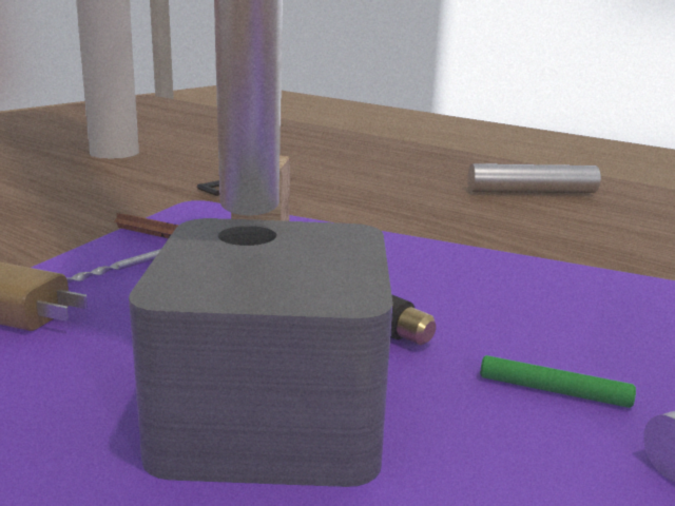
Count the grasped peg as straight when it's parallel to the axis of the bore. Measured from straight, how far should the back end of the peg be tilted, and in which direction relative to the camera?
10.5°, away from the camera
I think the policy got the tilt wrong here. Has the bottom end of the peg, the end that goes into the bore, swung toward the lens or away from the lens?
away
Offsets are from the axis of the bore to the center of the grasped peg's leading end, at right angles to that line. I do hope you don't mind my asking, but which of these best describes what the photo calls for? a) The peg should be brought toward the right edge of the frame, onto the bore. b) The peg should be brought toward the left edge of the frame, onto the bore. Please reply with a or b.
b
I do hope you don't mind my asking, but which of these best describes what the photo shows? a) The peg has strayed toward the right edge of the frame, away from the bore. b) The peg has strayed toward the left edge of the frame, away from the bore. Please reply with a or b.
a
